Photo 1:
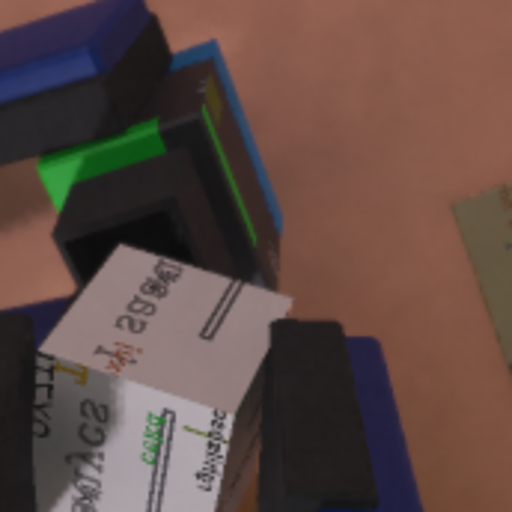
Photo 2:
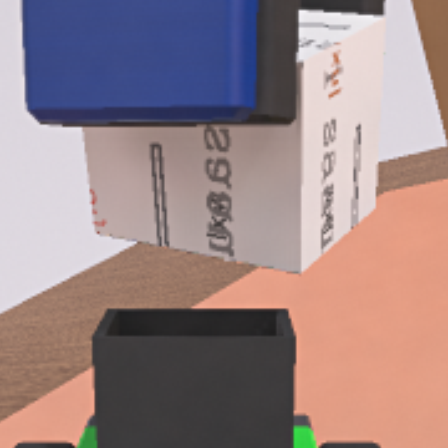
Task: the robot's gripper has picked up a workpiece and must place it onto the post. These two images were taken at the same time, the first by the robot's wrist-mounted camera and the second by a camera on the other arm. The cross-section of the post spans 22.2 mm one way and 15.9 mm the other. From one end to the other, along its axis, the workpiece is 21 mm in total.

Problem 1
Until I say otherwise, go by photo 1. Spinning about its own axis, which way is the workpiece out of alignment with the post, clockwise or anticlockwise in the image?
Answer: It's out clockwise.
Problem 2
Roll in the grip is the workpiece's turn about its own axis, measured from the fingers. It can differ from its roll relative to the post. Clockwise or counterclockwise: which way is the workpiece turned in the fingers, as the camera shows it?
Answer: clockwise
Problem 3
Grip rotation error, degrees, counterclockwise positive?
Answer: -7°
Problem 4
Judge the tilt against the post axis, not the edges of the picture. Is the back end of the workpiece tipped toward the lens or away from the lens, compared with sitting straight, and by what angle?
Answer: Away from the lens, 6°
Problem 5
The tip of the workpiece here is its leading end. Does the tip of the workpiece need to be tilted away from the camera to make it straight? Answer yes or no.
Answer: yes
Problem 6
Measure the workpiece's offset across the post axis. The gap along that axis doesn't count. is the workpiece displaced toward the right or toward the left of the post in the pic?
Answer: toward the right
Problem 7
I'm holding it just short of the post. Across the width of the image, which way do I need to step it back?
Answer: To the left.
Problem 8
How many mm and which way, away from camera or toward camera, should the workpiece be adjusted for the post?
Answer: 1.8 mm toward the camera.
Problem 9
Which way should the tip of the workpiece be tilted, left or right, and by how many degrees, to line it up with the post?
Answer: Left, 14 degrees
